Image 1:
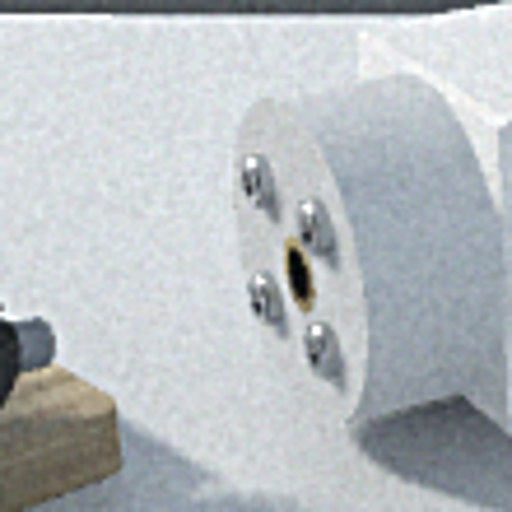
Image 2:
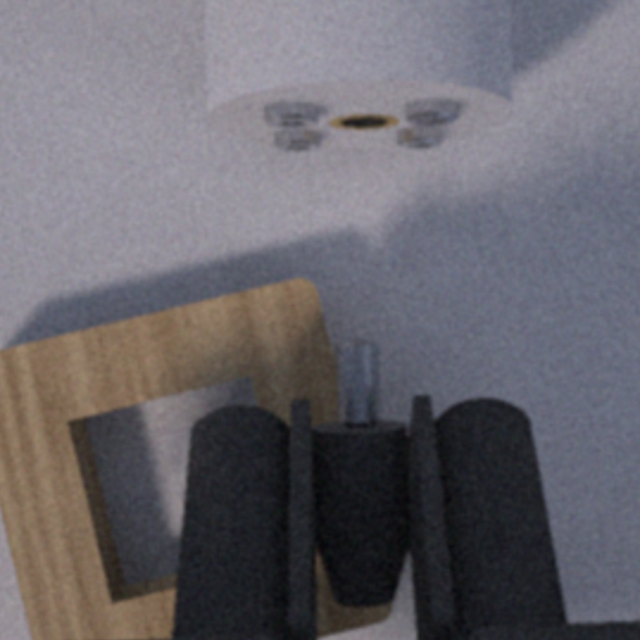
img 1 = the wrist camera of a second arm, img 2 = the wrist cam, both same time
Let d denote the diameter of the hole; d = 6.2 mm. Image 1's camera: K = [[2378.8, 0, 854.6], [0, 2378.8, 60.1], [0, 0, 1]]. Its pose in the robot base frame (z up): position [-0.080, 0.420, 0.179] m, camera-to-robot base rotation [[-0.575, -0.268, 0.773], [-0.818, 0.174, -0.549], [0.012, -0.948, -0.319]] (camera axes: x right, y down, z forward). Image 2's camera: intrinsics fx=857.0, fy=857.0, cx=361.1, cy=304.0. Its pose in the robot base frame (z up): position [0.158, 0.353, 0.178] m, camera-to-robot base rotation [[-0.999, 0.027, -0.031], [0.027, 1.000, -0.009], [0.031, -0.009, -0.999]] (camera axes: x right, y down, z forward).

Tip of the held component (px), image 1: (51, 339)
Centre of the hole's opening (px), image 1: (299, 274)
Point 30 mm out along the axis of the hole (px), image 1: (26, 338)
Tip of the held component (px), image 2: (357, 339)
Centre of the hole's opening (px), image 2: (364, 122)
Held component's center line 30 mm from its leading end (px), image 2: (364, 576)
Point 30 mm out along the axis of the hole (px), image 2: (370, 361)
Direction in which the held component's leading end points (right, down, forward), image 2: [-0.03, -1.00, 0.01]
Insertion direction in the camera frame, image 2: [-0.03, -1.00, 0.01]
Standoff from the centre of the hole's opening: 27.2 mm
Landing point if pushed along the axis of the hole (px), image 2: (352, 125)
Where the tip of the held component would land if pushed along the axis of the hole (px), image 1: (294, 281)

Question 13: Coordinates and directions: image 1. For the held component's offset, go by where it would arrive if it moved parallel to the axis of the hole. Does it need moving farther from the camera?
No.

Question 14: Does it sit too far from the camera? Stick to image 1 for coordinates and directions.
Yes.
